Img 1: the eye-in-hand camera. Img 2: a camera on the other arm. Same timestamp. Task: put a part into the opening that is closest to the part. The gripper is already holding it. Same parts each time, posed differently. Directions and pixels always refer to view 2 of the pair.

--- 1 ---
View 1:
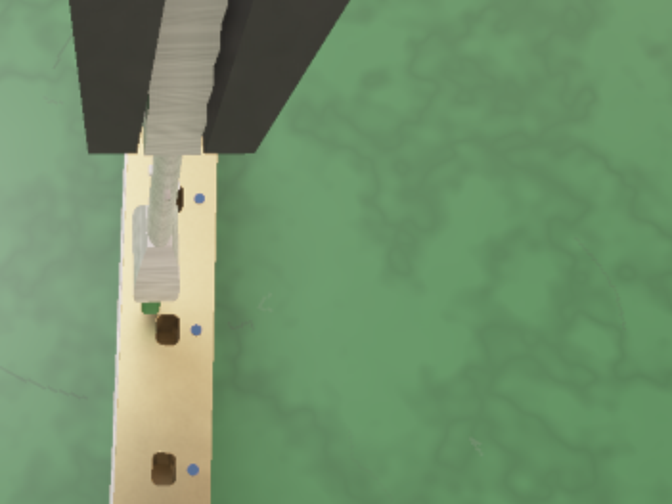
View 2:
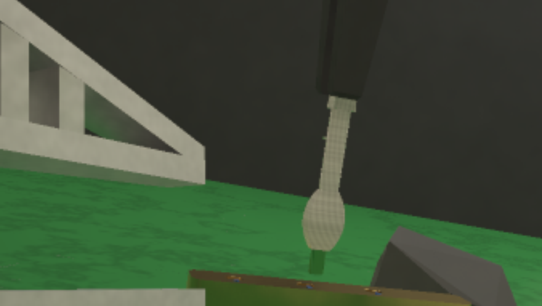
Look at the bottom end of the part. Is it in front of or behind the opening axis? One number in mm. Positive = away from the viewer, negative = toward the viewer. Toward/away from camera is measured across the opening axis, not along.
+4

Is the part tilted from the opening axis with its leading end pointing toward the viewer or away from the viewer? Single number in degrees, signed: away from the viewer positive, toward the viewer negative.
0

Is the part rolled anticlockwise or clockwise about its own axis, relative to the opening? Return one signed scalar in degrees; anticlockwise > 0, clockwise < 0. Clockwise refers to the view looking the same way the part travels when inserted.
+3

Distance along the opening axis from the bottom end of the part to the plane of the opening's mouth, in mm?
4 mm

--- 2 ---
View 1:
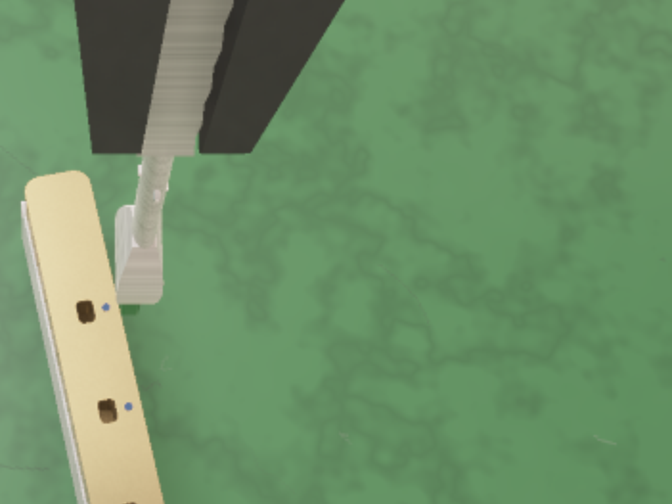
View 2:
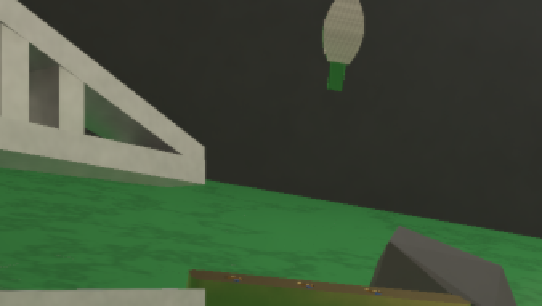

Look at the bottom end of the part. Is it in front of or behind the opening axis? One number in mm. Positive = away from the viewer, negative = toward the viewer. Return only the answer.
0

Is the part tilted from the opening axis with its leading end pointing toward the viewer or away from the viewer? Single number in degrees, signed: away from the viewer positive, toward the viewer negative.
0

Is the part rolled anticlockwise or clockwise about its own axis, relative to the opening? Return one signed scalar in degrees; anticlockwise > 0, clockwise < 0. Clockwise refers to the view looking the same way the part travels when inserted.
-11

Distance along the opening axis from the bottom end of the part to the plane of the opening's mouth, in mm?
66 mm
